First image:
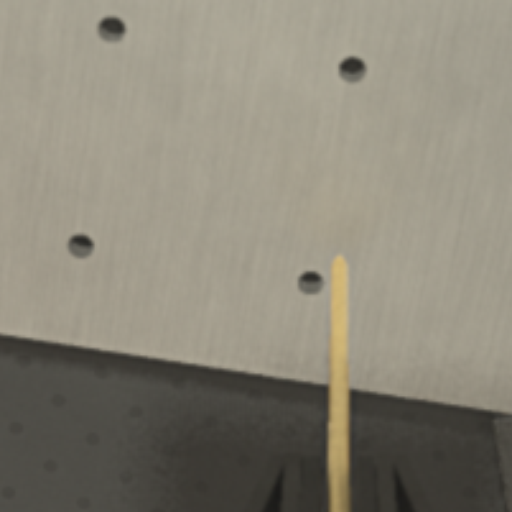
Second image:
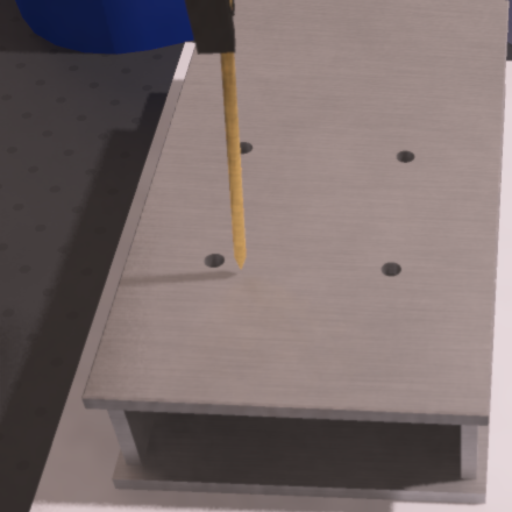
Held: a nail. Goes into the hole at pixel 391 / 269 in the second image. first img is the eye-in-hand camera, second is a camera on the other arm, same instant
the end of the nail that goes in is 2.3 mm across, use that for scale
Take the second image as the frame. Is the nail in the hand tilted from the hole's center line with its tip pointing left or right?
Left

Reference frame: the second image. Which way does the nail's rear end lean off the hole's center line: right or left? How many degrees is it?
Right, 5°

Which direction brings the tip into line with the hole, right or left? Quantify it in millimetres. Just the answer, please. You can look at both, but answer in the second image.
Right, 28.6 mm

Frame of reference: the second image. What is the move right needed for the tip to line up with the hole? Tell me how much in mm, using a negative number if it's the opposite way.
28.6
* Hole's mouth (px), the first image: [352, 69]
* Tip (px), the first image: [339, 256]
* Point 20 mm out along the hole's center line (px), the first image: [353, 129]
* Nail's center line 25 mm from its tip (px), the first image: [339, 339]
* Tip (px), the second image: [240, 269]
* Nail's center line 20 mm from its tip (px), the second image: [235, 188]
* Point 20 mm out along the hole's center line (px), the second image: [386, 190]
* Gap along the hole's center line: 1.3 mm
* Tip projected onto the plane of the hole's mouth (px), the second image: [241, 273]
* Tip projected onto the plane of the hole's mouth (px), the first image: [339, 251]

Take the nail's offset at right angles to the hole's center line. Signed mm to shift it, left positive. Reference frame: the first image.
-2.1 mm
